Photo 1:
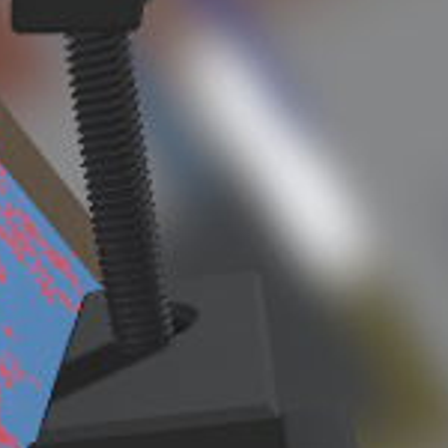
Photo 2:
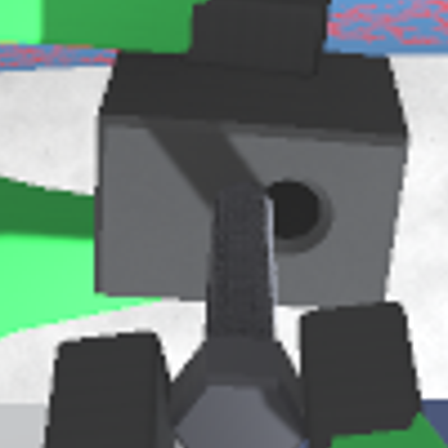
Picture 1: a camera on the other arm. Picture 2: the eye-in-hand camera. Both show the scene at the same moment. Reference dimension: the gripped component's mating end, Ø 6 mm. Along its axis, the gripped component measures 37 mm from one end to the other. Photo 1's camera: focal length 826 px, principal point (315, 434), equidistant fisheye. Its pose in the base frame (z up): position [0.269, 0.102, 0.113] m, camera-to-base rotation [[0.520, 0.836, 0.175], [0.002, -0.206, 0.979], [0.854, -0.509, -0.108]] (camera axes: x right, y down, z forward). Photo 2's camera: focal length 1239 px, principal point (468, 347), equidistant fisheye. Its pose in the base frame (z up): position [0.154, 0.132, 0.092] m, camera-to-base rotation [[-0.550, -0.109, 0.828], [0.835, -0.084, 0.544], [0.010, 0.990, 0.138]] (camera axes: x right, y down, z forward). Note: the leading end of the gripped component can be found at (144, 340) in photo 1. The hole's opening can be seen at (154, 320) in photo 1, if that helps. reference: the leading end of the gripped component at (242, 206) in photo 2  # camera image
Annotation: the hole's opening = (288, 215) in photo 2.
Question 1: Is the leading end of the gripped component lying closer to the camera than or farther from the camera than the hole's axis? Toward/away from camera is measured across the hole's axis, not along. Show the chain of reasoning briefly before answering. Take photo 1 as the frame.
Photo 1: tip at (144, 340), hole at (154, 320)
Photo 2: tip at (242, 206), hole at (288, 215)
Let g be the gap along the axis, d the offset away from photo 1's camera, and s the offset to the right in photo 1
s ≈ -1.3 mm
In photo 1 it looks -1.7 mm out along the axis: 0.91 g + 0.41 d = -1.7
In photo 2 it looks -4.4 mm across the axis (right is positive): 1.0 d + 0.01 s = -4.4
Solving: g = 0.1 mm, d = -4.4 mm
Answer: Closer
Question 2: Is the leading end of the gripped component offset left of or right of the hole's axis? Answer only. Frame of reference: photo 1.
Left
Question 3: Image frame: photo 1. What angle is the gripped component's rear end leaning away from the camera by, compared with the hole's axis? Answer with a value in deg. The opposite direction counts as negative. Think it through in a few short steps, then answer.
Tip at (144, 340)
20 mm back along its center line: (111, 136)
If it were straight, that would be at (111, 136)
The difference has a component of 0.0 px farther from the camera
At about 2.24 px/mm, that's 0.0 / 2.24 = 0.0 mm
Its rear end leans asin(0.0 / 20) = 0° that way
Answer: 0
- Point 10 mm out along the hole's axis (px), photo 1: (139, 227)
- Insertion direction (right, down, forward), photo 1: [0.06, 0.83, 0.55]
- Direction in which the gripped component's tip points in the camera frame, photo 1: [0.06, 0.83, 0.55]
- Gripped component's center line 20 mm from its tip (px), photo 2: (240, 313)
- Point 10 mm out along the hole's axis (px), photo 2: (290, 264)
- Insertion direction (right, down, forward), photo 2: [-0.15, -0.55, 0.82]
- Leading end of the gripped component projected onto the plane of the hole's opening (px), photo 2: (242, 206)
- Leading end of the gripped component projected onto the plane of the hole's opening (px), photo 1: (144, 342)
